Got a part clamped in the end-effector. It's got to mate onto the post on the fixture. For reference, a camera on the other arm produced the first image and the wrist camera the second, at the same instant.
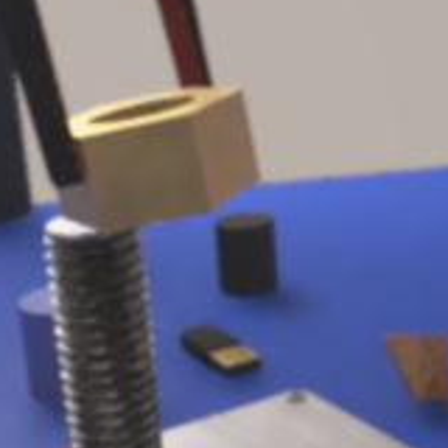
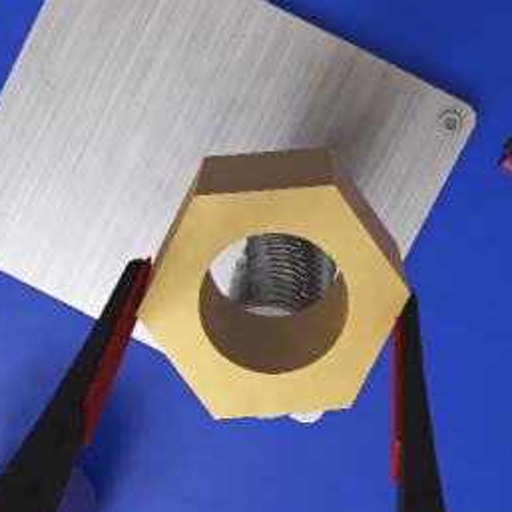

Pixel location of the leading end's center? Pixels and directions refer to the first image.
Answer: (161, 200)
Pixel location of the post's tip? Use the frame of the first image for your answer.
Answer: (91, 221)
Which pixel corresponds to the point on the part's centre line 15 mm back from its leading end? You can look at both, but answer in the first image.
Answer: (143, 120)
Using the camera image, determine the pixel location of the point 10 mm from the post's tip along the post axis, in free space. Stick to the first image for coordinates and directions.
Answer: (86, 171)
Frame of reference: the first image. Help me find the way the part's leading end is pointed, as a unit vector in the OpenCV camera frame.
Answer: [0.24, 0.95, 0.18]
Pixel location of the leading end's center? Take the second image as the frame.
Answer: (275, 253)
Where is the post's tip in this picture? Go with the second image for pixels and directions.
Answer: (264, 362)
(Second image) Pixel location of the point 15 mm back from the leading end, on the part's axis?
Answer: (273, 297)
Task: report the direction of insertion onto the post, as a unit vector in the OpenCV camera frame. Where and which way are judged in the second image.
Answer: [0.04, -0.08, 1.00]
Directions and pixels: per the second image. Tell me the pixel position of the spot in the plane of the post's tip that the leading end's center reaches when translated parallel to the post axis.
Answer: (278, 241)
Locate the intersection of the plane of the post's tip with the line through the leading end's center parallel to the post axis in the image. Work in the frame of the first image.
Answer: (164, 231)
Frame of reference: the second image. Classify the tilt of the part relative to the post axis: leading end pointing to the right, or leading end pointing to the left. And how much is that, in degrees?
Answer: left, 5°
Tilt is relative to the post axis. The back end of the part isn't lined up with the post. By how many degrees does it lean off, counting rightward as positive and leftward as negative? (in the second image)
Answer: +5°
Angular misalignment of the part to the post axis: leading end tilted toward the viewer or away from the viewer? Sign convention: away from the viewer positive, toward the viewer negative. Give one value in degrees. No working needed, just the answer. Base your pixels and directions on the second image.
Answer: -3
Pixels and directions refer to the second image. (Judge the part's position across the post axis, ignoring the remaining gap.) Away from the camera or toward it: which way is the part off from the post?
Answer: toward
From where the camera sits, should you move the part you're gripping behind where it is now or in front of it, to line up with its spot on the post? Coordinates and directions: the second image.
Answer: Behind
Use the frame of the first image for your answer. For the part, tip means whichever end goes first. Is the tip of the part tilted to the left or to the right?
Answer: The tip is tilted to the right.
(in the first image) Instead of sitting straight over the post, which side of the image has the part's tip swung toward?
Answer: Right
